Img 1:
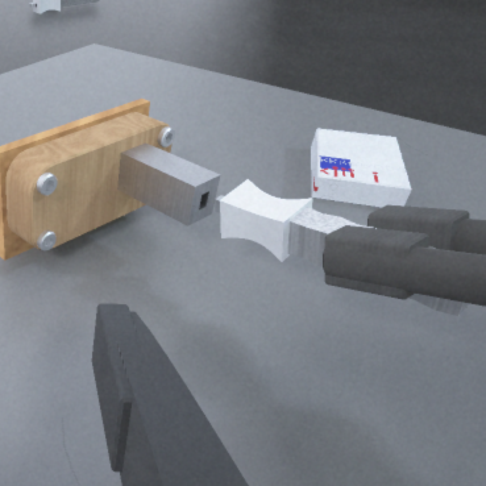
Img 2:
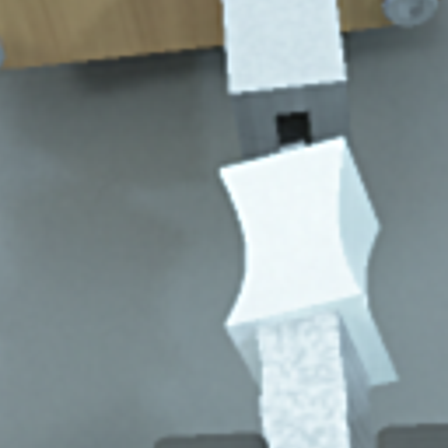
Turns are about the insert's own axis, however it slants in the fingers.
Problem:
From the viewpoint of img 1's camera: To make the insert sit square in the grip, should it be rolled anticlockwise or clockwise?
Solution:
clockwise
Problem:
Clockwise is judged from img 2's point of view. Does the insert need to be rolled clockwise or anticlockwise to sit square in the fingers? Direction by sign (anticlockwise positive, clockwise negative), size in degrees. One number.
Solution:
-14
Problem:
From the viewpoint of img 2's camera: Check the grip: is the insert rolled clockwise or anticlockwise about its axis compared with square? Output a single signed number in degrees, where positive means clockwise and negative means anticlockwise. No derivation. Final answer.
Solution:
-14
